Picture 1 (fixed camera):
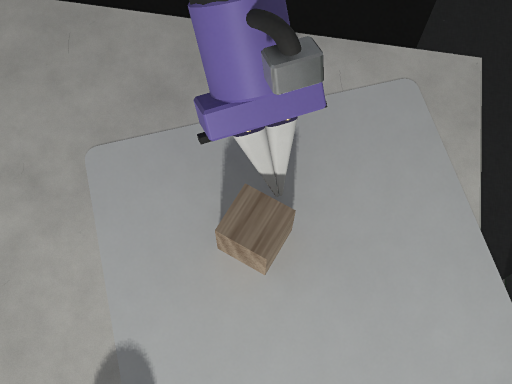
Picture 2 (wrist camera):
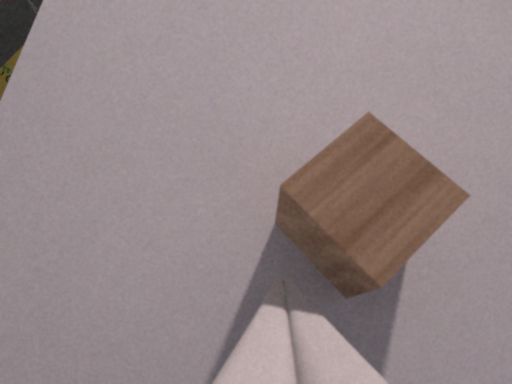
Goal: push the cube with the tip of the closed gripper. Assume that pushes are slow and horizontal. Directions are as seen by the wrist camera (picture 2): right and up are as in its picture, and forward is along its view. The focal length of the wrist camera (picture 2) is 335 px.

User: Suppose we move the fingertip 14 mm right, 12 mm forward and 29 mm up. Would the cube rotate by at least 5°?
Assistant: Yes

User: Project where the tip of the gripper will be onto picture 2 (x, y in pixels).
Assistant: (311, 211)

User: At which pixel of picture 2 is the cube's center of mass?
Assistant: (356, 211)
